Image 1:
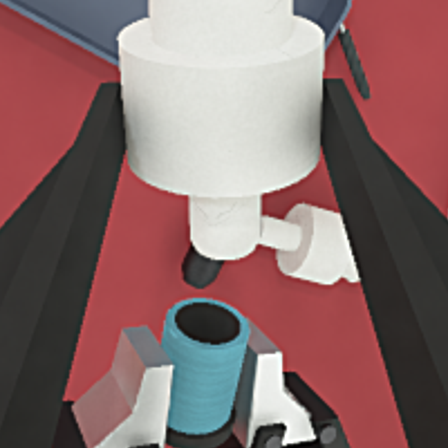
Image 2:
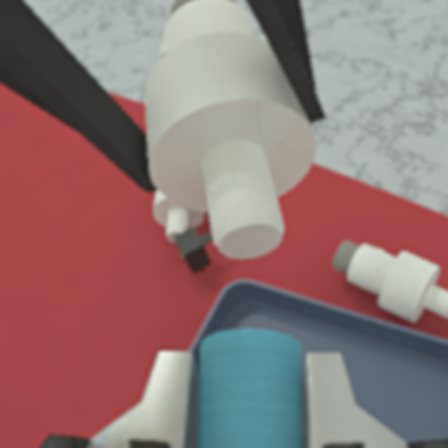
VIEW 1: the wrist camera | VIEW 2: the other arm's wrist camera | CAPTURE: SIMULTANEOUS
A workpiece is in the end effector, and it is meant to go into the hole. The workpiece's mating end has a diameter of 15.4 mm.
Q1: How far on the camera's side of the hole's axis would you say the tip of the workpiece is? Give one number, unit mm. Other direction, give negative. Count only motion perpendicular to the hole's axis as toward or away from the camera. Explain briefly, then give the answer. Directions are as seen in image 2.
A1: Image 2: tip at (250, 242), hole at (251, 345)
Image 1: tip at (225, 242), hole at (208, 322)
Let g be the gap along the axis, d the offset away from image 2's camera, and s the offset to the right in image 2
s ≈ -0.7 mm
In image 2 it looks 21.8 mm out along the axis: 0.95 g - 0.31 d = 21.8
In image 1 it looks 17.3 mm out along the axis: 0.81 g + 0.5 d + 0.3 s = 17.3
Solving: g = 22.5 mm, d = -1.4 mm
Final answer: 1.4
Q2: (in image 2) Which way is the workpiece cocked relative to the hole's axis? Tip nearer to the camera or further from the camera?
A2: Nearer
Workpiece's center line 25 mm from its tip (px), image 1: (223, 140)
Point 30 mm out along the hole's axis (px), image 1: (232, 209)
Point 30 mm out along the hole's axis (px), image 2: (254, 216)
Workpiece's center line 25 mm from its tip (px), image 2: (232, 155)
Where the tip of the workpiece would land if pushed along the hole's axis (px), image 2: (247, 342)
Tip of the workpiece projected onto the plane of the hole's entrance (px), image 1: (207, 326)
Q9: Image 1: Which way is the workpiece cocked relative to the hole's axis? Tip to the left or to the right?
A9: Right
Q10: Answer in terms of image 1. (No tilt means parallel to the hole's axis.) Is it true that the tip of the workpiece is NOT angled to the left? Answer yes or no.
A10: yes
